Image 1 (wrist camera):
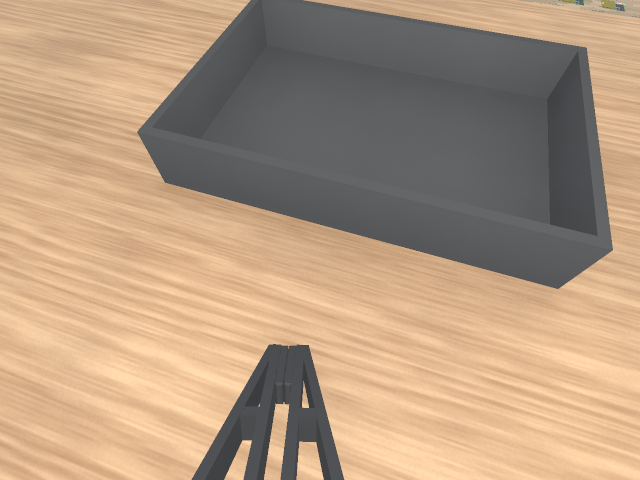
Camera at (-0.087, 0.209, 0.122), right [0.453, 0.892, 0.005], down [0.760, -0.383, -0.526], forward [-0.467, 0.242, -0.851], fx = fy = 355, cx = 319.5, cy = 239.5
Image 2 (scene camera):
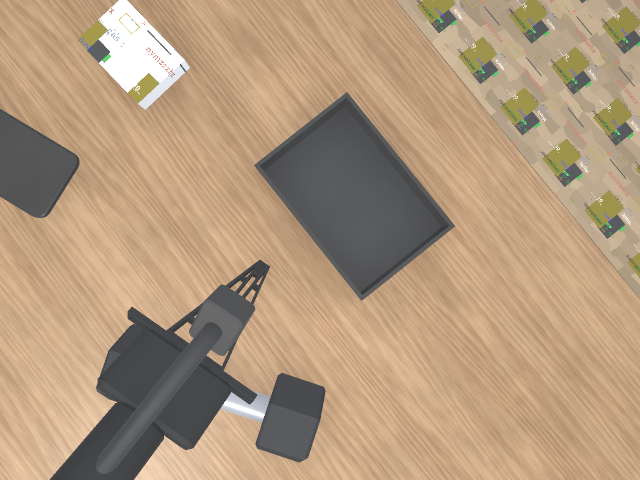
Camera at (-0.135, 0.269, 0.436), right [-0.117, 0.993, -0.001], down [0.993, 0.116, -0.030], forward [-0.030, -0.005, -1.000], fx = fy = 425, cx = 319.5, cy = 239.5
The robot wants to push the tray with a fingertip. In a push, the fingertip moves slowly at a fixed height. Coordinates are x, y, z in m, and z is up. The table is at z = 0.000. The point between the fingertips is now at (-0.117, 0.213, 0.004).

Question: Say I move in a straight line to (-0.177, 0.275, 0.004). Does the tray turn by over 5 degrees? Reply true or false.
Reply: false
